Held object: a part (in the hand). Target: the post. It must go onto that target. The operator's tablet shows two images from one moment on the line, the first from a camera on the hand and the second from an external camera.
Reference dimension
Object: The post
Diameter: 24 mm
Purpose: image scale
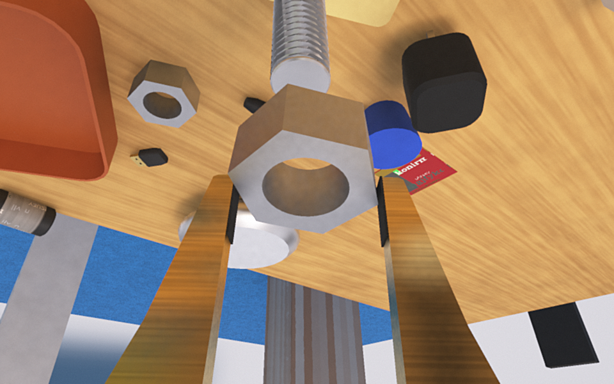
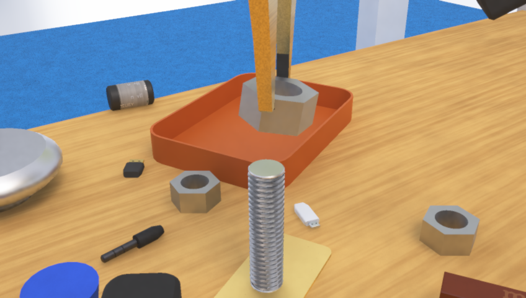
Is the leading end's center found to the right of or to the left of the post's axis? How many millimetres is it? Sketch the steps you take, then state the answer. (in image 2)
Leading end at (275, 120), post at (266, 167)
Gap along the axis ≈ 34.2 mm
Pushed straight on, it lands at (275, 170)
Its miss has a component of 8.9 px to the right
Scale that way ≈ 1.6 px/mm
Offset = 8.9 / 1.6 = 5.6 mm
Answer: 5.6 mm right

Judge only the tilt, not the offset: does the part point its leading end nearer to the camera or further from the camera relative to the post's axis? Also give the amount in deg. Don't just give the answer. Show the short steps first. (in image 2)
If it were straight, the part would be seen about 65° from end-on
It's seen about 67° from end-on
Its tail end leans 67 - 65 = 2° further from the camera, so its leading end points nearer to the camera
Answer: 2 degrees nearer

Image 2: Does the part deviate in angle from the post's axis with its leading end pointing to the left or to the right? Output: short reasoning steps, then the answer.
Leading end at (275, 120)
20 mm back along its center line: (281, 88)
If it were straight, that would be at (275, 88)
The difference has a component of 5.3 px to the right
At about 1.74 px/mm, that's 5.3 / 1.74 = 3.0 mm
Its tail end leans asin(3.0 / 20) = 9° that way, so its leading end points to the left
Answer: Left

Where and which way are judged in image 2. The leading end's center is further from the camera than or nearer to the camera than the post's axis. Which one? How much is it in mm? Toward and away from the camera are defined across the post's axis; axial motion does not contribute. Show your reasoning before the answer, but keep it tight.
Image 2: leading end at (275, 120), post at (266, 167)
Image 1: leading end at (307, 142), post at (300, 83)
Let g be the gap along the axis, d the offset away from image 2's camera, and s the offset to the right in image 2
s ≈ 5.5 mm
In image 2 it looks 28.1 mm out along the axis: 0.87 g + 0.49 d = 28.1
In image 1 it looks 2.1 mm across the axis (right is positive): -0.98 d - 0.2 s = 2.1
Solving: g = 34.1 mm, d = -3.3 mm
Answer: 3.3 mm nearer
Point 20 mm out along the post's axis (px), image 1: (301, 122)
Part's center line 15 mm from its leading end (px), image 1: (306, 175)
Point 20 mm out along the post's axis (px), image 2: (266, 139)
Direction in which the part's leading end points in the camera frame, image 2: [-0.15, 0.88, 0.44]
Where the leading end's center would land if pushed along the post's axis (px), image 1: (306, 70)

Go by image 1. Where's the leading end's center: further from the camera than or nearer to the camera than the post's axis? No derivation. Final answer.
Nearer

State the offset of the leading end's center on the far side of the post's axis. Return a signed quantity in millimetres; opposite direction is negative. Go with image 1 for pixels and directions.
-6.0
